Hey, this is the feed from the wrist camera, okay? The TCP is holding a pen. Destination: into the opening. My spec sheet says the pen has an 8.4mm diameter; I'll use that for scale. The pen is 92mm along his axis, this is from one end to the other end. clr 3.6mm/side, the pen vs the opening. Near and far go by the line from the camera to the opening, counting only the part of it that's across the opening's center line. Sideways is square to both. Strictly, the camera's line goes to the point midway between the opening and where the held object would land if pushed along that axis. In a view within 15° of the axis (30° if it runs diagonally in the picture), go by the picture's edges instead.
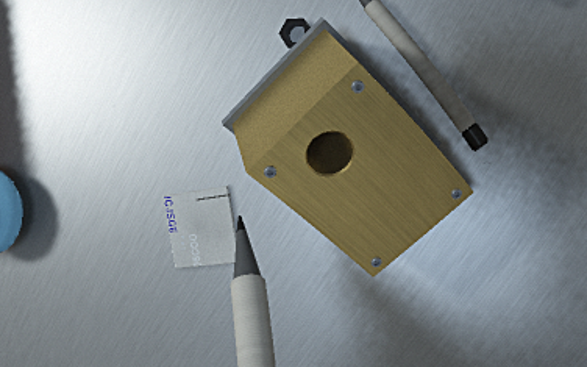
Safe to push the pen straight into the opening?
No. Tilt the pen's back end 8 degrees to the right and 20 degrees toward the viewer, pivoting on its leading end. Move the pen 0.0307 m to the right and 0.0183 m away from the viewer. Then guide it straight in.
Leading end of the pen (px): (239, 216)
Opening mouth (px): (330, 154)
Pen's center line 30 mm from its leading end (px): (252, 325)
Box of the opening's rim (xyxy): [307, 132, 353, 175]
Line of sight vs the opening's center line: 32 degrees
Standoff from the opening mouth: 0.0420 m
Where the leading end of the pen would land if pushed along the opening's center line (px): (222, 143)
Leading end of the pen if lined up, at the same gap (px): (369, 228)
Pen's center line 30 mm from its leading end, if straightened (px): (256, 294)
